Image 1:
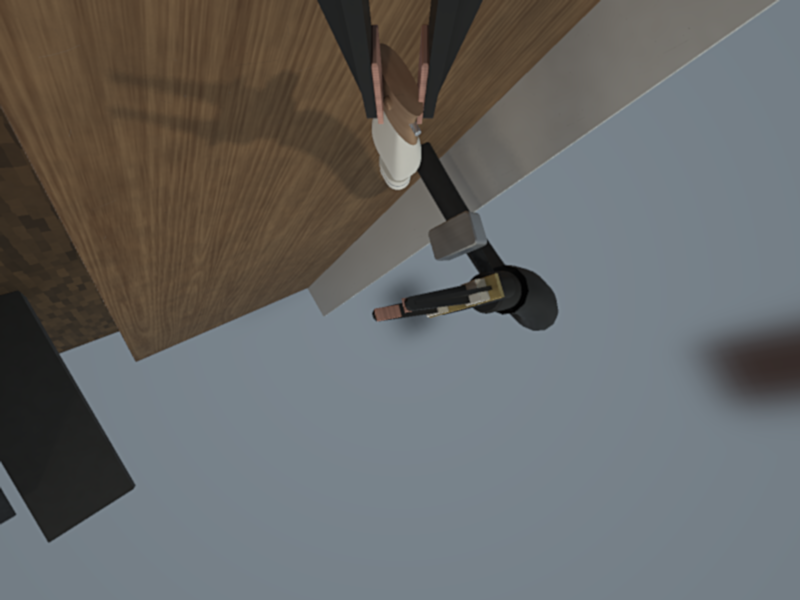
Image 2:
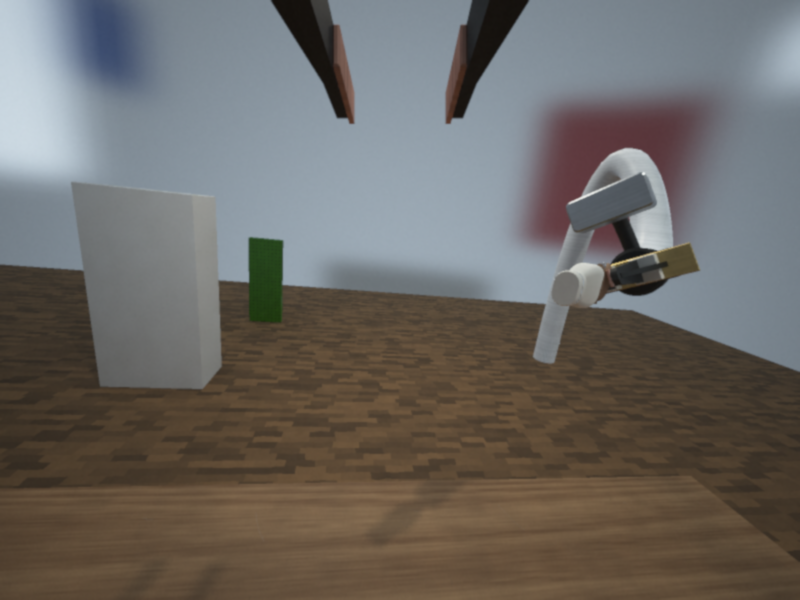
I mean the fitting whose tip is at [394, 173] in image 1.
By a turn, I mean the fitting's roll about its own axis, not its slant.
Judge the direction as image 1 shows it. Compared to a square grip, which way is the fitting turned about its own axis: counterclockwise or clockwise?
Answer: counterclockwise
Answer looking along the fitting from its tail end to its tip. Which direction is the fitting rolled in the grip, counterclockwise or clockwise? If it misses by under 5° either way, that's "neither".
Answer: counterclockwise
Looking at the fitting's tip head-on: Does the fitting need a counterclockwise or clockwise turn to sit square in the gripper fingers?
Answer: counterclockwise
